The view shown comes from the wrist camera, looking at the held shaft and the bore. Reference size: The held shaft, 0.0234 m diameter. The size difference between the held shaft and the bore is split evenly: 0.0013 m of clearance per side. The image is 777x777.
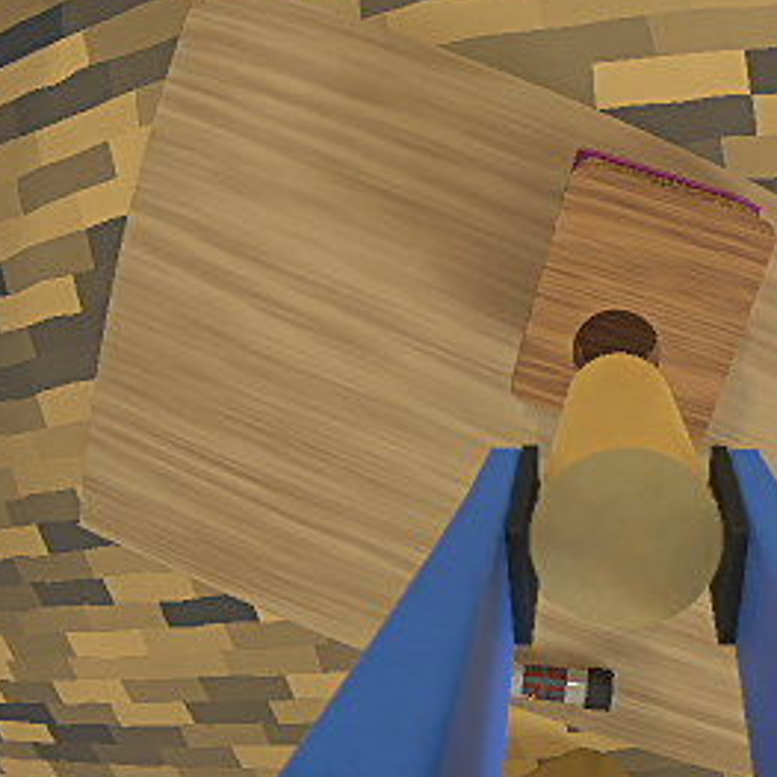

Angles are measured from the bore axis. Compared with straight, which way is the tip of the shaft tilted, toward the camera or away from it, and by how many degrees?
Away from the camera, 9°
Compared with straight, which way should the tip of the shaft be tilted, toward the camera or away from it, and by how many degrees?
Toward the camera, 9°
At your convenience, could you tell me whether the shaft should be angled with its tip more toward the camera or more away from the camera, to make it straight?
Toward
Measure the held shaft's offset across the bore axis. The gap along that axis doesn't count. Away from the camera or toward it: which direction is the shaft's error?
Toward the camera.
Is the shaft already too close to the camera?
Yes
